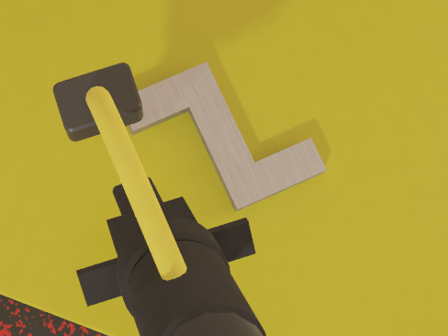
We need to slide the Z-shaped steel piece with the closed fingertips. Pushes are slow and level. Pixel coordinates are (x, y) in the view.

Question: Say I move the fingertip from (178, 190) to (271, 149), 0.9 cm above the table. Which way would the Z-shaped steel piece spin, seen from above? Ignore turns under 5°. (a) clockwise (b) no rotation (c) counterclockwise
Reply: c
